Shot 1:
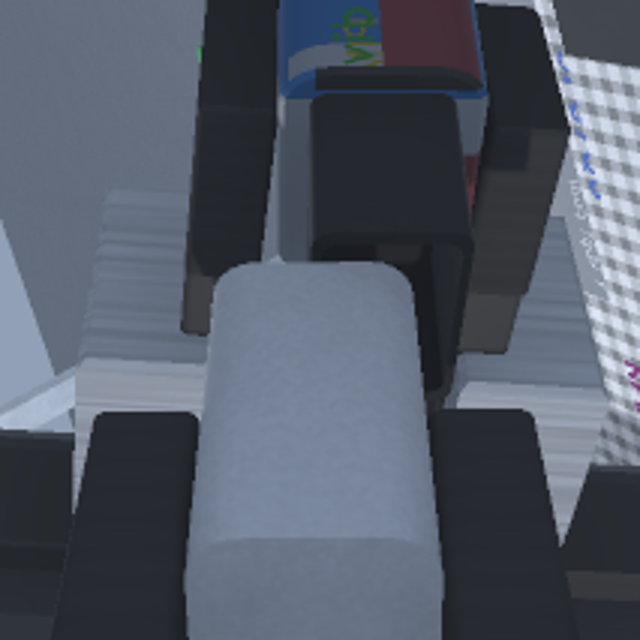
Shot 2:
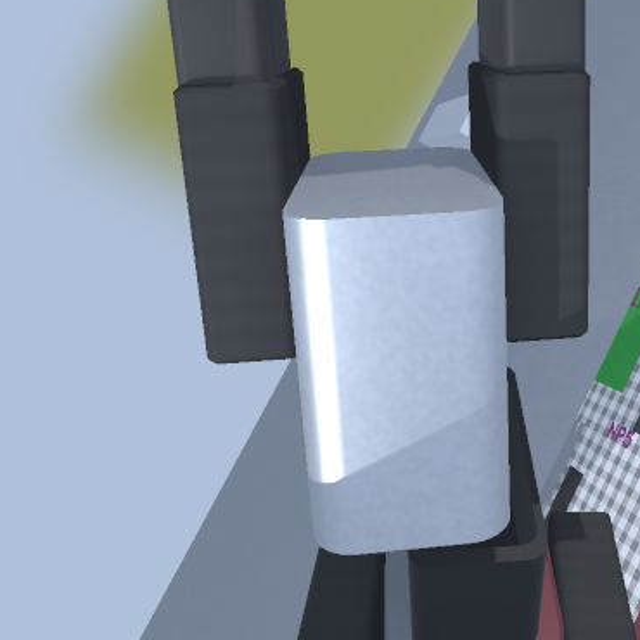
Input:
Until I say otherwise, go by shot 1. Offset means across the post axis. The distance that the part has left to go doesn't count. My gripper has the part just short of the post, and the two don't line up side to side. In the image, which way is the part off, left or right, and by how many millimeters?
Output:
Left, 7 mm
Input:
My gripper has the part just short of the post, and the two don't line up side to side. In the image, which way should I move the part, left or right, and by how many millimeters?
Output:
Right, 7 mm
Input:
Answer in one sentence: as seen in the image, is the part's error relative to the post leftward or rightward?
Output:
Its error is leftward.
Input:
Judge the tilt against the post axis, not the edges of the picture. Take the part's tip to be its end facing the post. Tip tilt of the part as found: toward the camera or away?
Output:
As found, the tip is tilted 18° away from the camera.
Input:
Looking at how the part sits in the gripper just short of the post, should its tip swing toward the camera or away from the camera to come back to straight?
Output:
Its tip should swing 18° toward the camera.
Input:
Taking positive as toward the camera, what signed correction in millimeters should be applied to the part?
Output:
+4 mm
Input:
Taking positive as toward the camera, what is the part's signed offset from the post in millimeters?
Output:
-4 mm
